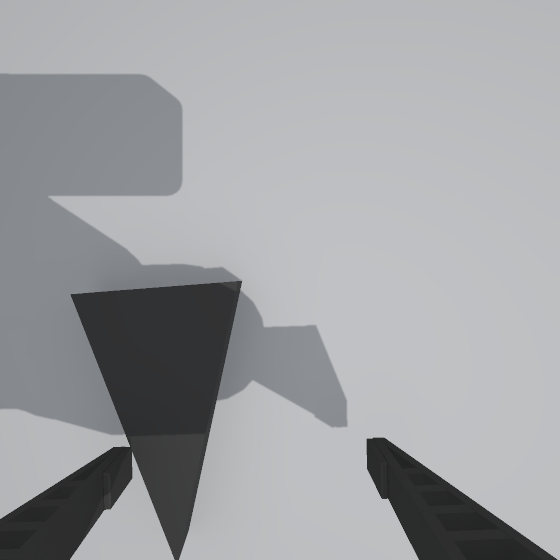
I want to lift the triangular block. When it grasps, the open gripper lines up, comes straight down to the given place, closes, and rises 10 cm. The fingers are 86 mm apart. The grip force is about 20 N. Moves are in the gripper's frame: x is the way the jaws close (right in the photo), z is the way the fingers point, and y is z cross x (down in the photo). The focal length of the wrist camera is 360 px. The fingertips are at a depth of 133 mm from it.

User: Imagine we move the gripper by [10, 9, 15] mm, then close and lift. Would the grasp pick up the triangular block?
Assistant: No.
